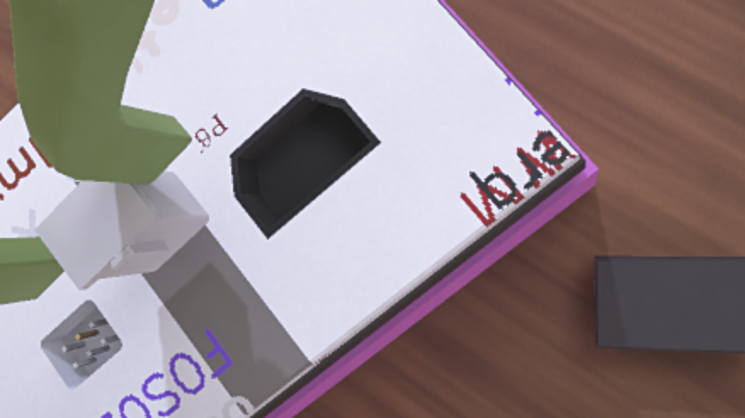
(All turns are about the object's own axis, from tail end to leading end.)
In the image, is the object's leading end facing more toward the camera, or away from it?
Away

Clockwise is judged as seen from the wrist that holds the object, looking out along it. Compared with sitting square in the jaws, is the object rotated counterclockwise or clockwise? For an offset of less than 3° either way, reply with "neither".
neither
